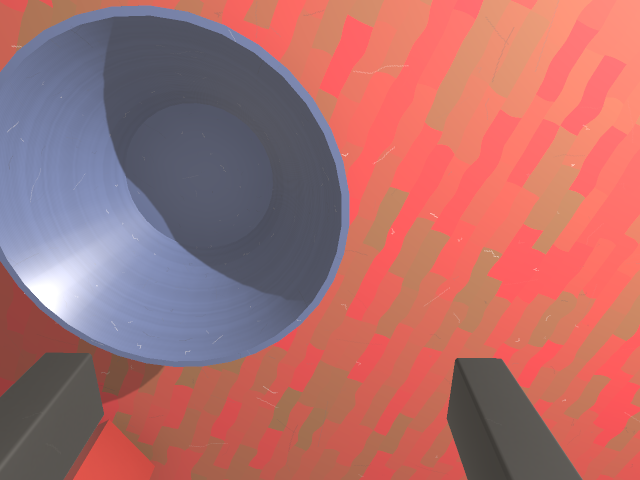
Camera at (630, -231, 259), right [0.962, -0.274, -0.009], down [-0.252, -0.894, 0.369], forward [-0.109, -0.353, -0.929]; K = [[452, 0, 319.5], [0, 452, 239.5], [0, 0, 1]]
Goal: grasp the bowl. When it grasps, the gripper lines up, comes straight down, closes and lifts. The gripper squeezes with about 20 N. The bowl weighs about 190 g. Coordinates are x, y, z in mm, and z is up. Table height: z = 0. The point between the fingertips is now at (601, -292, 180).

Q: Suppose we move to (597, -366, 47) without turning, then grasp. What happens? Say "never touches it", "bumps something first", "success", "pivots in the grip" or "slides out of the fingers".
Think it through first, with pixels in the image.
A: Open fingertips: (264, 330) and (402, 332)
Their height above the table: 47 mm
Way in: a finger hits the bowl at (255, 352).
Answer: bumps something first

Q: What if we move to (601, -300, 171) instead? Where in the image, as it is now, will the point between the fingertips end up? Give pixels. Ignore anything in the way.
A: (289, 389)
